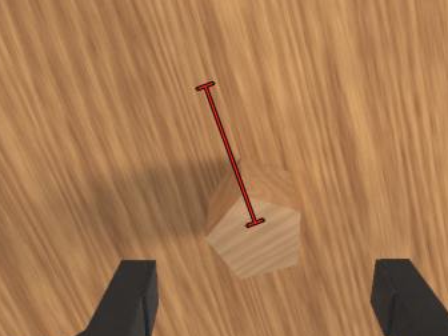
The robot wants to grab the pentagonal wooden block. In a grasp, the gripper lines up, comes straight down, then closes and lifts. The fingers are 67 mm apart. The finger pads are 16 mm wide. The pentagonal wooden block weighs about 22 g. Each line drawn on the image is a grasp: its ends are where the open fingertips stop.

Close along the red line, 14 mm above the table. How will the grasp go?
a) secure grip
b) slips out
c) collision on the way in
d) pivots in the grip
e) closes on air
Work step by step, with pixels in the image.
Open fingertips: (205, 86) and (255, 222)
Way in: a finger hits the pentagonal wooden block at (276, 247).
Answer: c
